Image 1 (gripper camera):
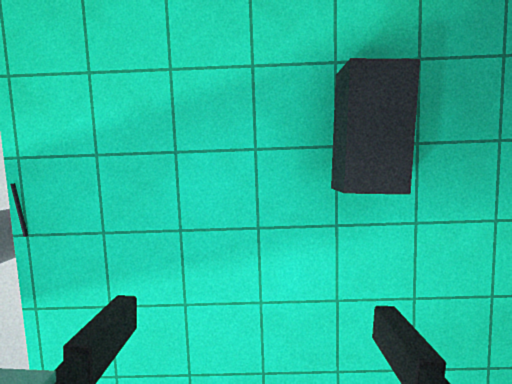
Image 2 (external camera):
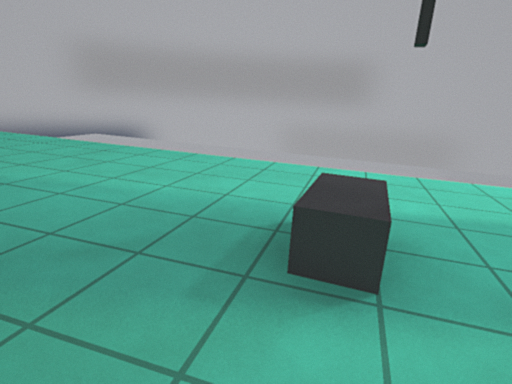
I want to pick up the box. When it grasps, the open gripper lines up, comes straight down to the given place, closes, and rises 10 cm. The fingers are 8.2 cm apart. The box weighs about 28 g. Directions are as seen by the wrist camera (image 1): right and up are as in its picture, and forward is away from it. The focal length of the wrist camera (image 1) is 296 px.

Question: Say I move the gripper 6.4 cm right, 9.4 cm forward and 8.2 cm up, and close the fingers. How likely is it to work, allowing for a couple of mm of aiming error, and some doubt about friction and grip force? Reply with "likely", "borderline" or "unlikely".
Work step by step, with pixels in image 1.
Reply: Open fingertips: [289, 132] and [412, 136]
Their height above the table: 1.5 cm
Way in: clear.
The fingers overlap it by 1.9 cm from their tips.
Width at the pads: 4.0 cm
Once gripped, the pads press on it head-on.
Weight: about 28 g
Center of mass: [370, 130], 0.3 cm horizontally from the middle of where it's gripped
The pads can hold that.
Answer: likely

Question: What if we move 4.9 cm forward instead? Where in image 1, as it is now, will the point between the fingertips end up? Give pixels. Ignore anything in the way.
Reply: [255, 276]
